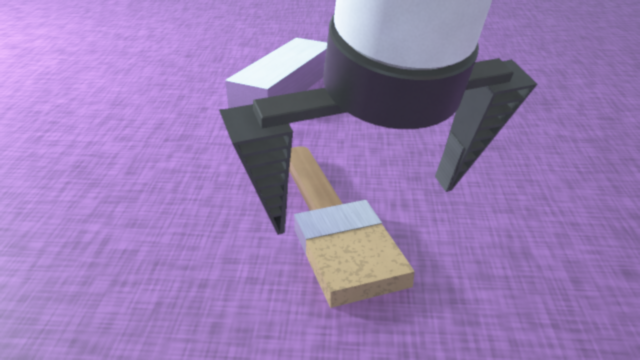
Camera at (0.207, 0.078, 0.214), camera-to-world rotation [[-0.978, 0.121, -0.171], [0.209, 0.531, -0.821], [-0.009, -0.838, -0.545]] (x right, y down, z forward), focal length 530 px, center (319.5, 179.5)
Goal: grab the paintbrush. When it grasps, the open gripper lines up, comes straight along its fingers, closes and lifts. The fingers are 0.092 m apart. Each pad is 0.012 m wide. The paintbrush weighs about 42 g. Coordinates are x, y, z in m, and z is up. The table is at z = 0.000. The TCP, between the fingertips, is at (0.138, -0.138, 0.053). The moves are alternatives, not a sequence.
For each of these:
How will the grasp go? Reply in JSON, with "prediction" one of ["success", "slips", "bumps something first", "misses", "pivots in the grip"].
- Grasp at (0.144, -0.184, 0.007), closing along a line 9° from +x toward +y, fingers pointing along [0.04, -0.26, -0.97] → {"prediction": "success"}
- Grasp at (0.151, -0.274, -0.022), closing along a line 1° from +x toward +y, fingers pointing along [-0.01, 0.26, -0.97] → {"prediction": "bumps something first"}
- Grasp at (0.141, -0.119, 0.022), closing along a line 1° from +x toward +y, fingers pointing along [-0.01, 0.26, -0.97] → {"prediction": "misses"}
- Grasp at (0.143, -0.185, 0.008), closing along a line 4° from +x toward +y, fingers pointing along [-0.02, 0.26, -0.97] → {"prediction": "success"}
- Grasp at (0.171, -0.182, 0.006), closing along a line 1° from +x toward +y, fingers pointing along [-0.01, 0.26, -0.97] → {"prediction": "bumps something first"}
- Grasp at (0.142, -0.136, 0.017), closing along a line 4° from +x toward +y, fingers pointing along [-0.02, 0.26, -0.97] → {"prediction": "misses"}
